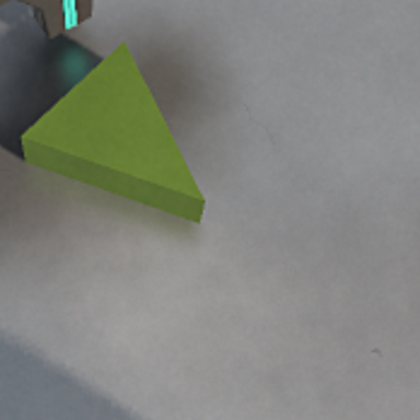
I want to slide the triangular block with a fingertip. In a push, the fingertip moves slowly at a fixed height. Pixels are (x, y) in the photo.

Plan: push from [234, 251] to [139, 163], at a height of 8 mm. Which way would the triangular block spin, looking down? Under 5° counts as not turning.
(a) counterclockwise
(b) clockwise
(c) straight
c
